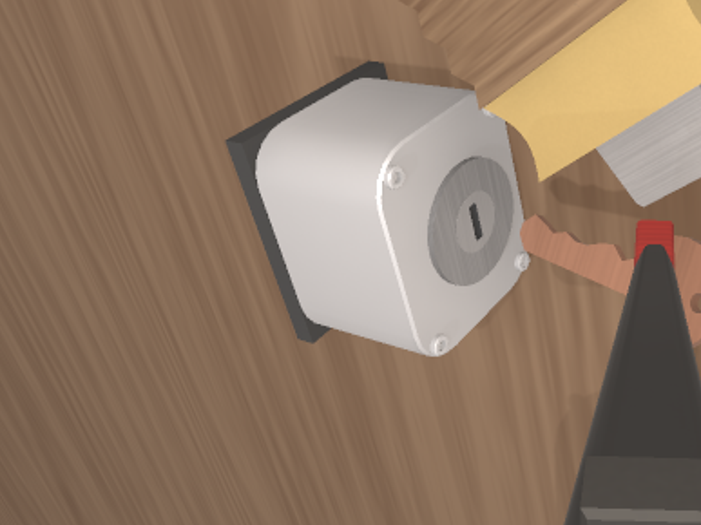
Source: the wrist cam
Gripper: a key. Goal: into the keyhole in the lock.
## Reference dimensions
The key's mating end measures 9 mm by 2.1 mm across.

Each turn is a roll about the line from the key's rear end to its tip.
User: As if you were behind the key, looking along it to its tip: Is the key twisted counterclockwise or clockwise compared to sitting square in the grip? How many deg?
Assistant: clockwise, 27 degrees

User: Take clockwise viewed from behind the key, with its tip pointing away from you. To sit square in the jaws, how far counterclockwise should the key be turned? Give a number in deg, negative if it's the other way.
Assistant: 27
